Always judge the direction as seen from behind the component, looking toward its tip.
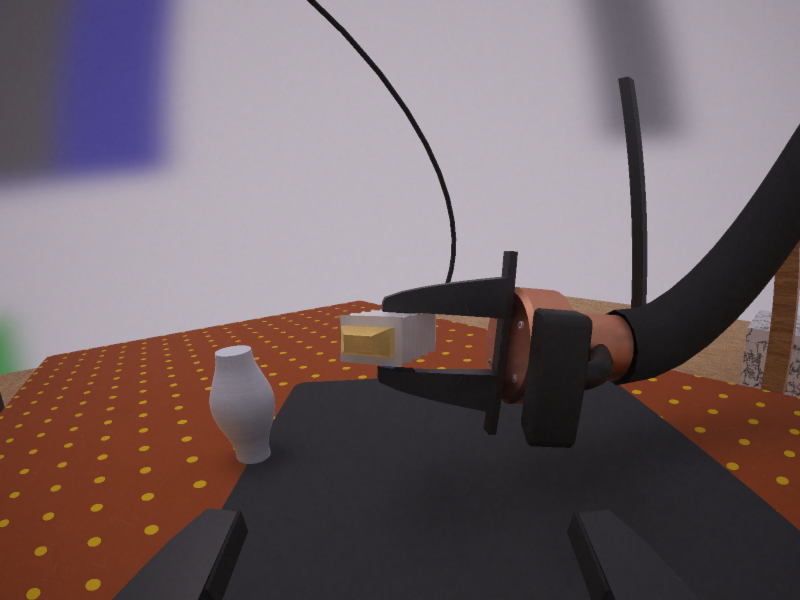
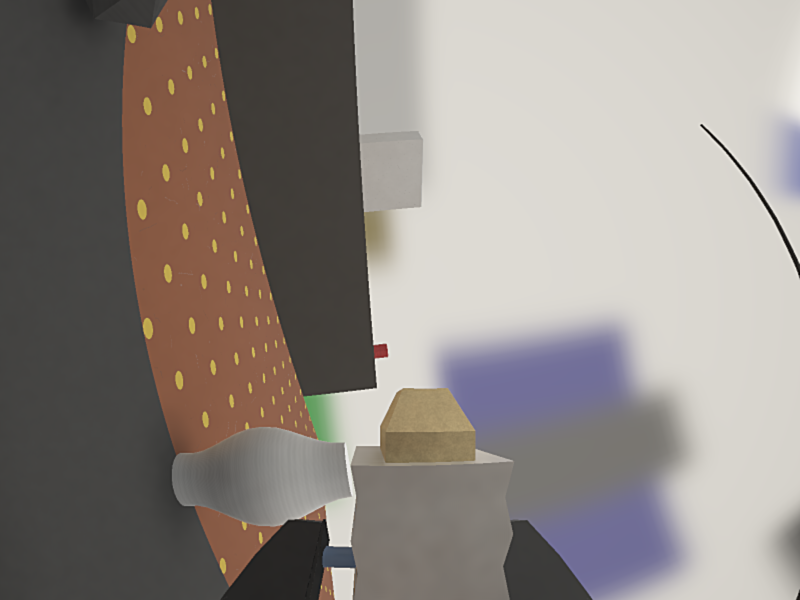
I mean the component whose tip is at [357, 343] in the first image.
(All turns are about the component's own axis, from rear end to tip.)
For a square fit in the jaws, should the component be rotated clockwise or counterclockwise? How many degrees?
Counterclockwise, 6°
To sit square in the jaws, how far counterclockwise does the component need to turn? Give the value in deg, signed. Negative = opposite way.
+6
